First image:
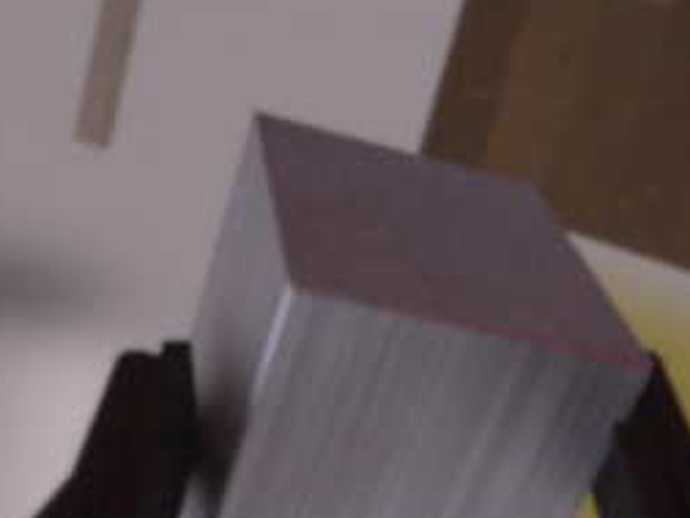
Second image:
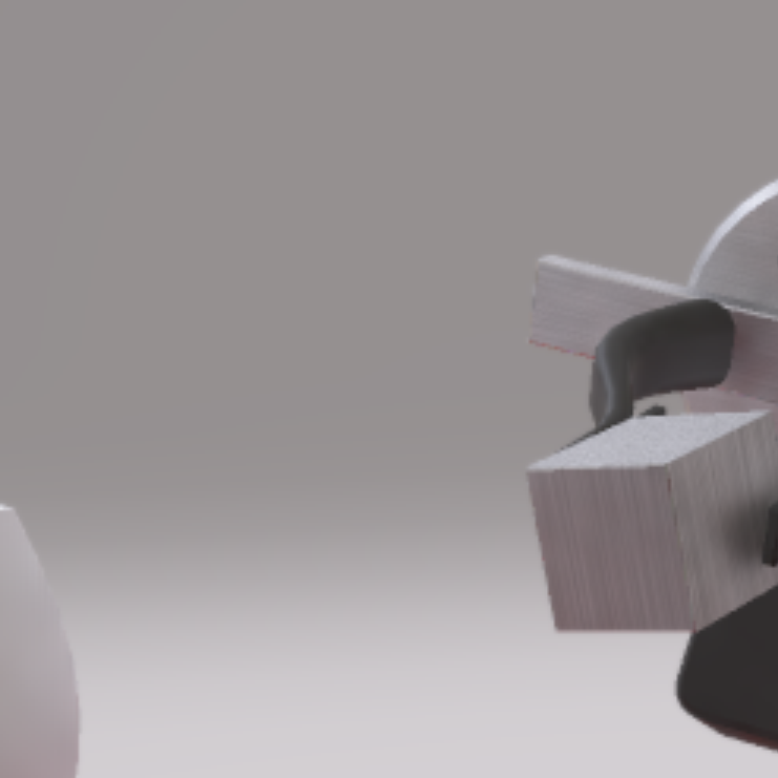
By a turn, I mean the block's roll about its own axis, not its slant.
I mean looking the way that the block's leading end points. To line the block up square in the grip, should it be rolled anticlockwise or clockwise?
Anticlockwise
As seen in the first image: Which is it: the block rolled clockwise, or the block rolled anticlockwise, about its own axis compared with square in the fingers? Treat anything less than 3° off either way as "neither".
Clockwise
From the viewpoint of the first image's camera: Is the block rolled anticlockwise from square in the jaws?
No
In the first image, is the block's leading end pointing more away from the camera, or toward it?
Away
